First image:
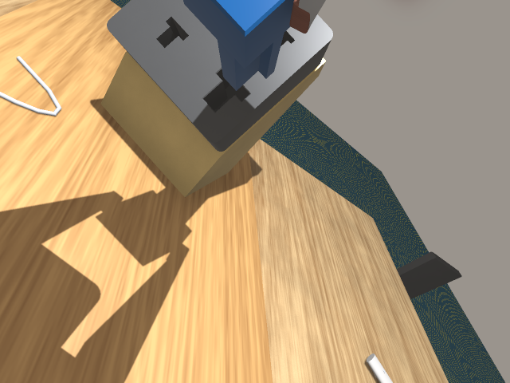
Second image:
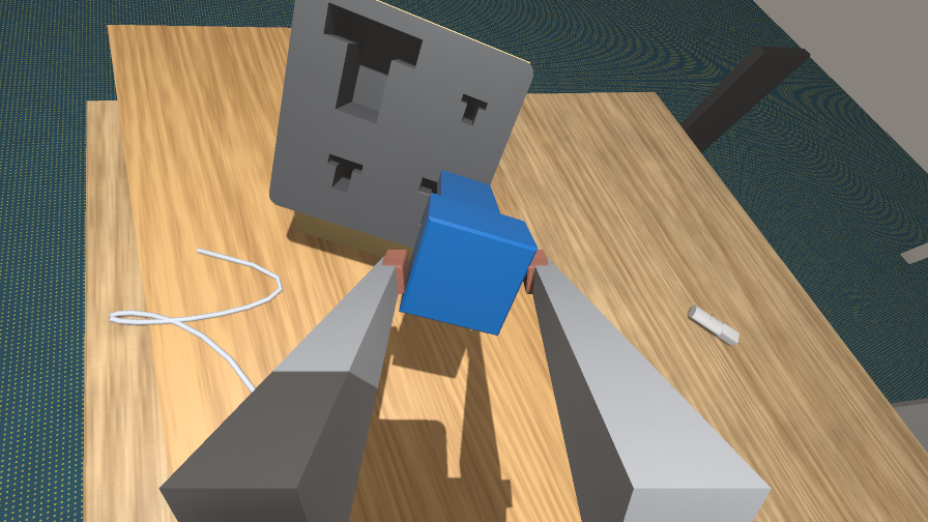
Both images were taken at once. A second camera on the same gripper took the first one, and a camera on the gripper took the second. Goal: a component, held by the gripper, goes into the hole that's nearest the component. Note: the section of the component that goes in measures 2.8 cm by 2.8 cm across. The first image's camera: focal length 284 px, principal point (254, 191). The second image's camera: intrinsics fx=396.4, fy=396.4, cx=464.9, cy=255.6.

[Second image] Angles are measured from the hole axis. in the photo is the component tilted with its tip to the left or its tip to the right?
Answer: left
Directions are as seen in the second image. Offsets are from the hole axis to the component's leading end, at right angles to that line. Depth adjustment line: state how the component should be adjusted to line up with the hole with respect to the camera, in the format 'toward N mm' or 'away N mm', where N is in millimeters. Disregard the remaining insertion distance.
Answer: away 14.7 mm
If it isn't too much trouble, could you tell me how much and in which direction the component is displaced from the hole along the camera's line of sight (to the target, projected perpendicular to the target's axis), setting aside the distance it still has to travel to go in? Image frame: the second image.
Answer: 14.7 mm toward the camera
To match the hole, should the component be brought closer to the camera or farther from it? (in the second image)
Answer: Farther
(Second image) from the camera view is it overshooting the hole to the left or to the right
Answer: to the right
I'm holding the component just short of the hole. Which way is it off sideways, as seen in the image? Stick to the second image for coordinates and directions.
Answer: Right.
